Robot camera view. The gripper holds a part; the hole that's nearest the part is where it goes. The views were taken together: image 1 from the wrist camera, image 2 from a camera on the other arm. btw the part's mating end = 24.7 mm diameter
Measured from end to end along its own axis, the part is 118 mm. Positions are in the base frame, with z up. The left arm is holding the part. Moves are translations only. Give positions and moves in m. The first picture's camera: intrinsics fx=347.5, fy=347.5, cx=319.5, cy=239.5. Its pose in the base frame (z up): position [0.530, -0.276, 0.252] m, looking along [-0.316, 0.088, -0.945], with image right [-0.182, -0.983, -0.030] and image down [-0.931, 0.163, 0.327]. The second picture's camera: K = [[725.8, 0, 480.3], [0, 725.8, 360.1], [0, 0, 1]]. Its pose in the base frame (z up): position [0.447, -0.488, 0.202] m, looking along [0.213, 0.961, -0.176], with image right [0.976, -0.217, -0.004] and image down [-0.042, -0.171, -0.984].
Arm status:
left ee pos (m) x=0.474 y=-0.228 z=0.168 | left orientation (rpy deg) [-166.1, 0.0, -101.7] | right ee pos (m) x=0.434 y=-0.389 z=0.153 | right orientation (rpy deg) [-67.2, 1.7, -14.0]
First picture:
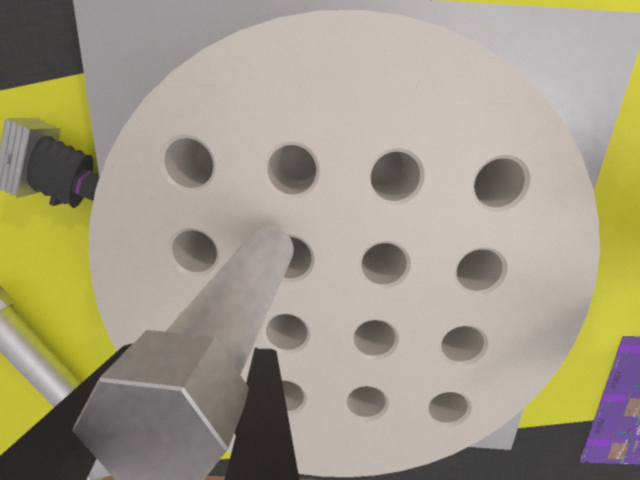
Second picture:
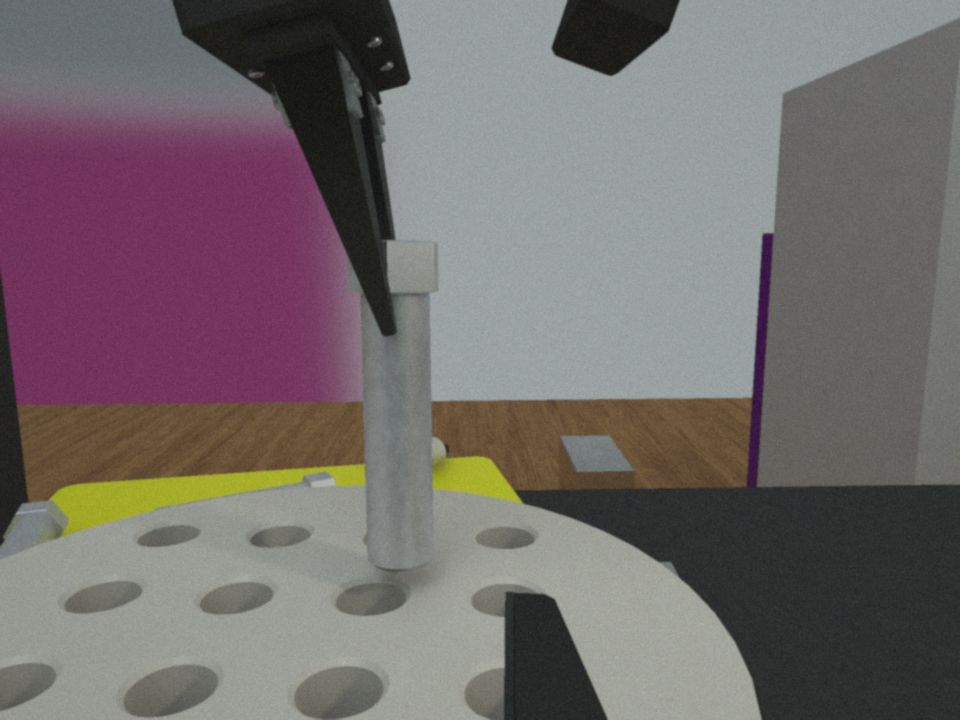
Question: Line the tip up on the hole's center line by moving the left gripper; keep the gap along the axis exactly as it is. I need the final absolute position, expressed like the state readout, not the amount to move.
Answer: x=0.462 y=-0.234 z=0.168
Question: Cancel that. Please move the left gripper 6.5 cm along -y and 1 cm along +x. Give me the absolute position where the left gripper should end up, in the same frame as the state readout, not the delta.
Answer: x=0.484 y=-0.293 z=0.168
